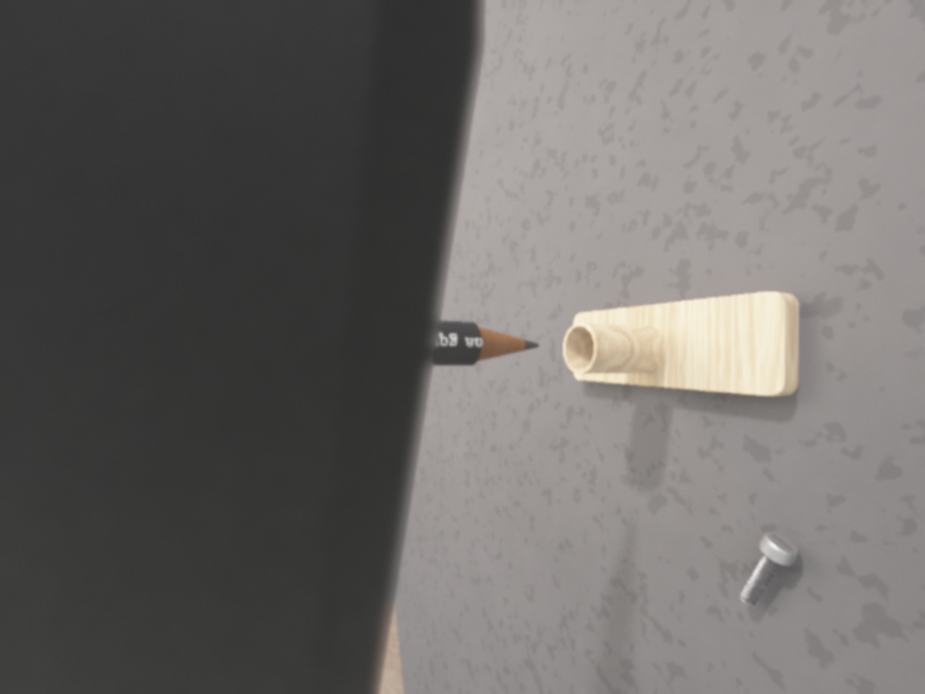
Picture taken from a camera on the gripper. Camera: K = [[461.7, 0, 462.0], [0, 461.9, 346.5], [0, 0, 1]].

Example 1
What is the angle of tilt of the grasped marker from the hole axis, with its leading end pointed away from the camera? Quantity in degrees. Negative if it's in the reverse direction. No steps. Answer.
0
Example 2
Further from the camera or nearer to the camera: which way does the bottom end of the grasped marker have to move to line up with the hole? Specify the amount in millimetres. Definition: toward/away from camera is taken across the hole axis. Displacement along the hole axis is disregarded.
1.5 mm nearer
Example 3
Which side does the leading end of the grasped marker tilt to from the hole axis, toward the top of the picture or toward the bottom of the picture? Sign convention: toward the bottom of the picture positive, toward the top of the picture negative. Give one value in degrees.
0
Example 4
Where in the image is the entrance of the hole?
x=578, y=348
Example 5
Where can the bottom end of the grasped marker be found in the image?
x=537, y=345
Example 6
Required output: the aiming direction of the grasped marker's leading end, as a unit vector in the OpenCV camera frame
[0.91, 0.02, 0.42]
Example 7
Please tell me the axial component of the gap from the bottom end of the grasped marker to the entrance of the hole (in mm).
17.6
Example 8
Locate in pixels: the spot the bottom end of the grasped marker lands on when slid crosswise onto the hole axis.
x=540, y=347
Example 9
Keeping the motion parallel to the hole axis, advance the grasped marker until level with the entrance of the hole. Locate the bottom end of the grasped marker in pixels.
x=576, y=346
